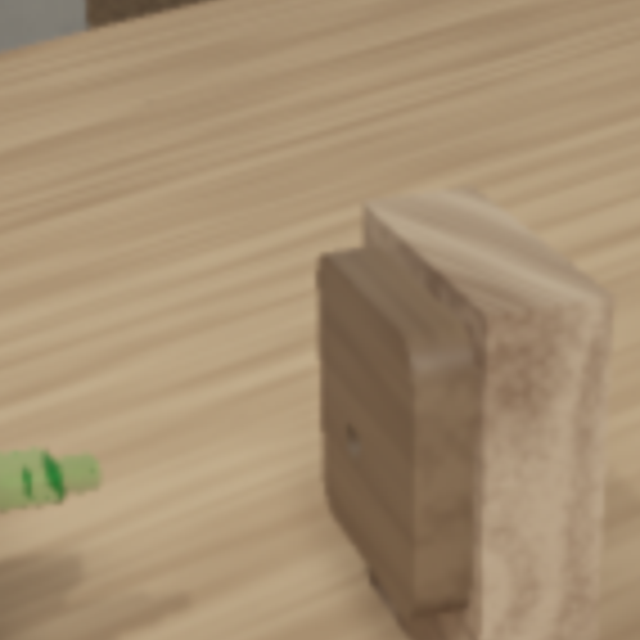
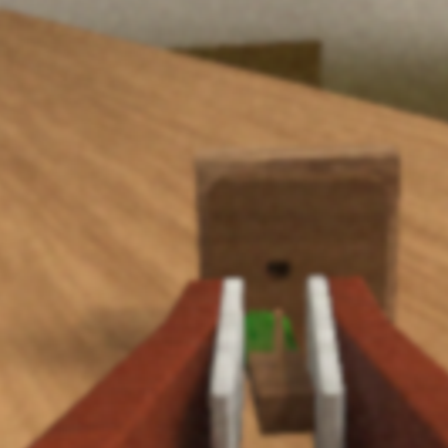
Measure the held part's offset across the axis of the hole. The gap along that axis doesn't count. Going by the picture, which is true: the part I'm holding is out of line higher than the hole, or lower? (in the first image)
higher
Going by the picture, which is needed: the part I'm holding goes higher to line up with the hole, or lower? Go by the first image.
lower
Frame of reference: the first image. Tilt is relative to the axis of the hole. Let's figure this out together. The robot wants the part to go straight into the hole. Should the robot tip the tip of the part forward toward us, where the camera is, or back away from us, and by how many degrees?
Forward toward us, 7 degrees.
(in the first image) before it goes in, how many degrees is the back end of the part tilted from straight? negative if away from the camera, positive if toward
+7°
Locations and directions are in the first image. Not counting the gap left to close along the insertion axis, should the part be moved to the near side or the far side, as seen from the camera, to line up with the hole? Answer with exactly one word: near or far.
near
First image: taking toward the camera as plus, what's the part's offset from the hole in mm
-3 mm
